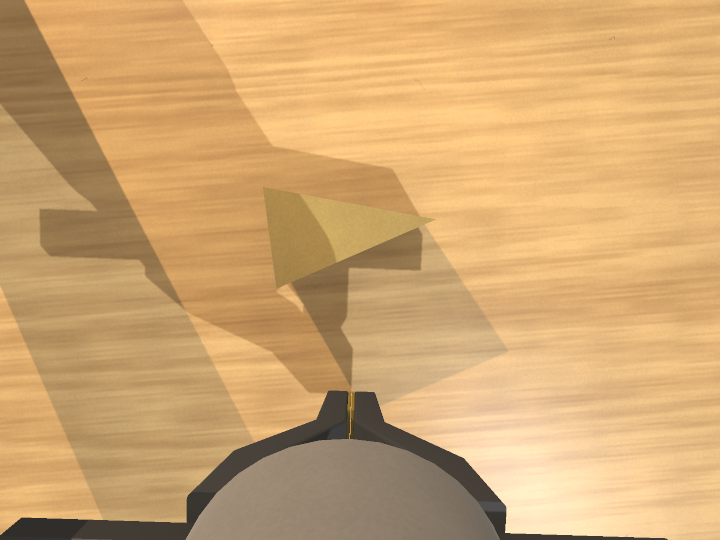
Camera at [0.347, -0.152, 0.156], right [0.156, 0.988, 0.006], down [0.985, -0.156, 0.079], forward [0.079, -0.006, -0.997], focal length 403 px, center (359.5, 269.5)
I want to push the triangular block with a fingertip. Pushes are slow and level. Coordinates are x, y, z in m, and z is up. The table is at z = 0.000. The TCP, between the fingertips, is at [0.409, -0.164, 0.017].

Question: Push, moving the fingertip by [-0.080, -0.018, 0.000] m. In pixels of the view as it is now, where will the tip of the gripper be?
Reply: [262, 199]

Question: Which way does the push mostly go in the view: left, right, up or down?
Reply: up

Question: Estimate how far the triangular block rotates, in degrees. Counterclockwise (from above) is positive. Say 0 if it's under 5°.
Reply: -72
